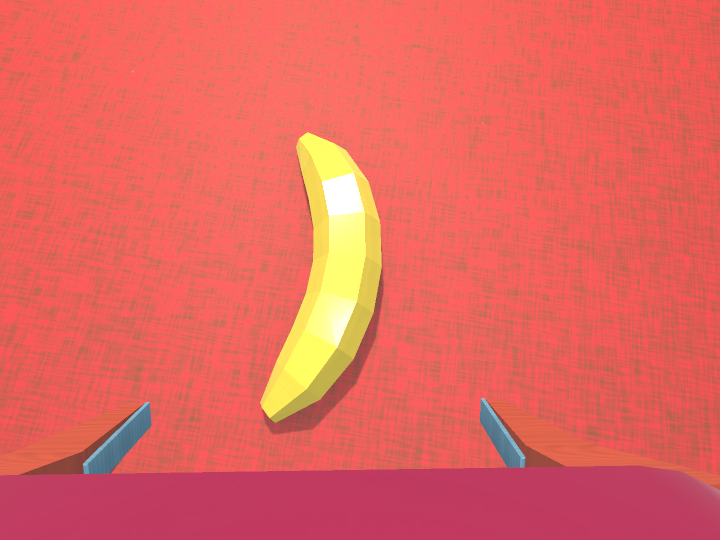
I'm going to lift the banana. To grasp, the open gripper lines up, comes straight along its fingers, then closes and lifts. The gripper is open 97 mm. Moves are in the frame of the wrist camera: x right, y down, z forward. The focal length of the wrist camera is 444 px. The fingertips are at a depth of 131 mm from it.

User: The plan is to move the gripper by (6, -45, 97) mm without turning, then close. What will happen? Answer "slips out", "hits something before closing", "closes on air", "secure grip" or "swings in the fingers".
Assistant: secure grip
